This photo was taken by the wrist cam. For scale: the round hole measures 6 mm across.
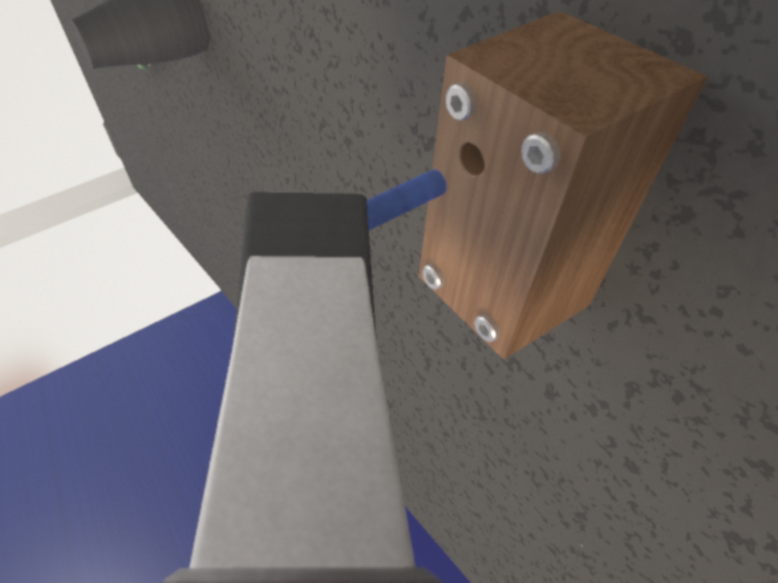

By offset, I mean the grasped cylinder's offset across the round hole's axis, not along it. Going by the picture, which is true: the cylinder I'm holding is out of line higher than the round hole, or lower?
lower
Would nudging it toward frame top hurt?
No
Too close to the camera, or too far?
Too far.
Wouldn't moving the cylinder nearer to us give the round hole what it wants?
Yes
